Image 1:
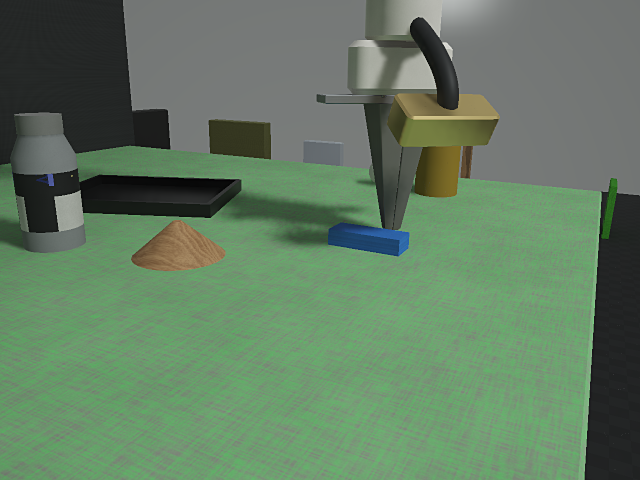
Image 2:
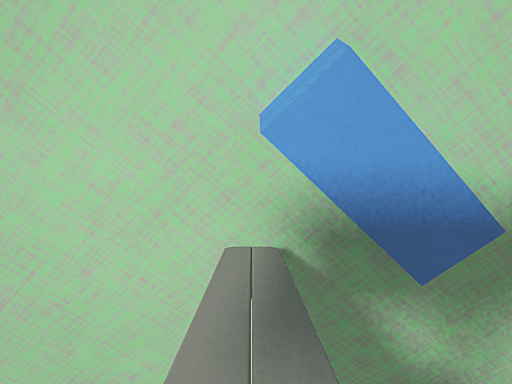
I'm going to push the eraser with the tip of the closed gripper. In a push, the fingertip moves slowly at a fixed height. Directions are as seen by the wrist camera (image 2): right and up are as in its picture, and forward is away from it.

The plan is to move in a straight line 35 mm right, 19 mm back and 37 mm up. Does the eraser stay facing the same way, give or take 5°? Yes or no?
No
